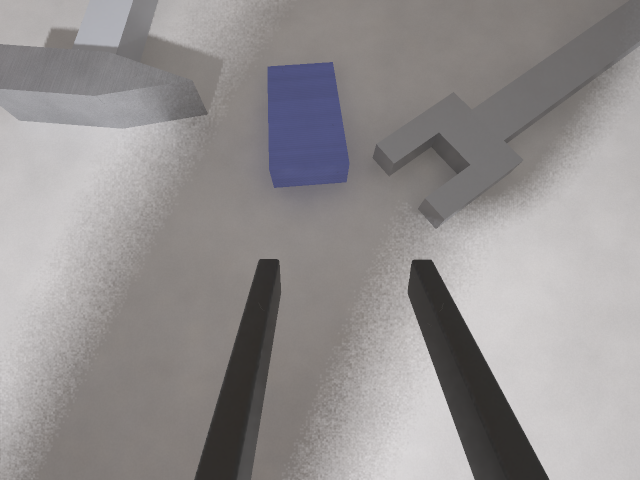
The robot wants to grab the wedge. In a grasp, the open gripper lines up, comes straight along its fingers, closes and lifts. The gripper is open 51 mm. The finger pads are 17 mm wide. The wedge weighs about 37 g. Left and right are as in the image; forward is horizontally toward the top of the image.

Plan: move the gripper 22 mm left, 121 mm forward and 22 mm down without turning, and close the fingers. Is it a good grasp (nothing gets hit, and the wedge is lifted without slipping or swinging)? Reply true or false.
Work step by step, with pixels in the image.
Open fingertips: (252, 70) and (344, 70)
Their height above the table: 21 mm
Way in: clear.
Between the pads: nothing. They close 7 mm to the side of it.
Answer: false

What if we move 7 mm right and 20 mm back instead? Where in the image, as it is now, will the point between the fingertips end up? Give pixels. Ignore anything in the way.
(363, 328)
